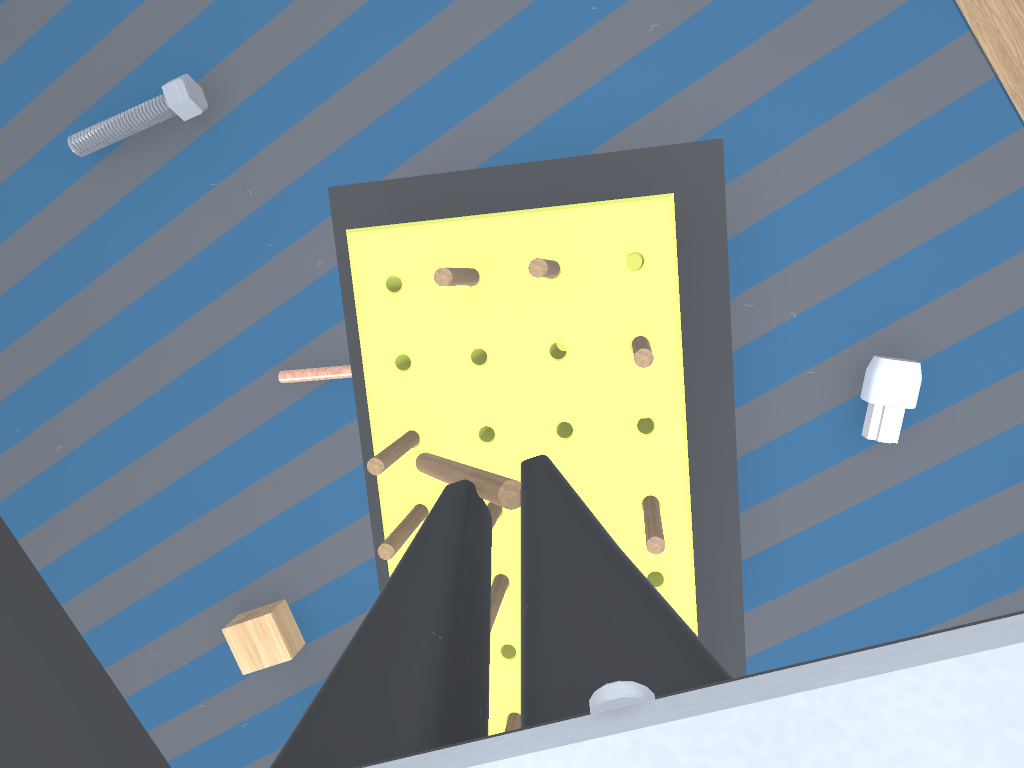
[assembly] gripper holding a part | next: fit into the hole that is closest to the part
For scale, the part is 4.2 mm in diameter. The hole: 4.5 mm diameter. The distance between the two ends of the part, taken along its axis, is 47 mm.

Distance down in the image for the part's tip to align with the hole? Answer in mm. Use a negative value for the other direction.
4.8
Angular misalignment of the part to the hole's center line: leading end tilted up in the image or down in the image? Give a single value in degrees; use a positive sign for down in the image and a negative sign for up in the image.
9
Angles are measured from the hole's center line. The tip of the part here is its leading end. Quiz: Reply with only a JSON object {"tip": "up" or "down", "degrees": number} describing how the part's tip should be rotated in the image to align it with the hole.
{"tip": "up", "degrees": 9}
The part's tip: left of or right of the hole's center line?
left
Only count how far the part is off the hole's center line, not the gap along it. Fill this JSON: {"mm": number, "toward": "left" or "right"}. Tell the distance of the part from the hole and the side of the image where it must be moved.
{"mm": 3.6, "toward": "right"}
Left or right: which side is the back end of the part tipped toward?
Right
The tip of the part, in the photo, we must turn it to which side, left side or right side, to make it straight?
right
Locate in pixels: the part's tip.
x=425, y=462
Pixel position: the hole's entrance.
x=486, y=434
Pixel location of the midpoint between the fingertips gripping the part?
x=506, y=489
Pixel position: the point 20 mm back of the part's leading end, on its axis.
x=454, y=473
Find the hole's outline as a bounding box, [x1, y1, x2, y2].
[478, 426, 494, 442]
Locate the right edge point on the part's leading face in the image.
x=435, y=462
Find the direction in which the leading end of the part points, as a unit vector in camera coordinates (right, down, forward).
[-0.38, 0.01, 0.93]
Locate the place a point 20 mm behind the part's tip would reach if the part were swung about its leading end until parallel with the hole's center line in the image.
x=393, y=493
